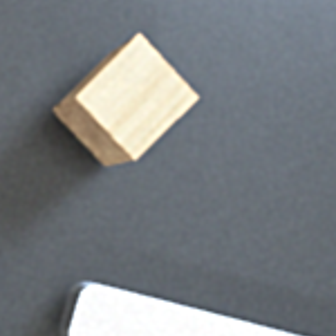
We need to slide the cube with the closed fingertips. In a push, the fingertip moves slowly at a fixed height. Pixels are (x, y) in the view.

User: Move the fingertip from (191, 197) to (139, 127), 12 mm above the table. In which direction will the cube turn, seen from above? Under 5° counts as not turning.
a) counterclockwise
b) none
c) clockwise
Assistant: b
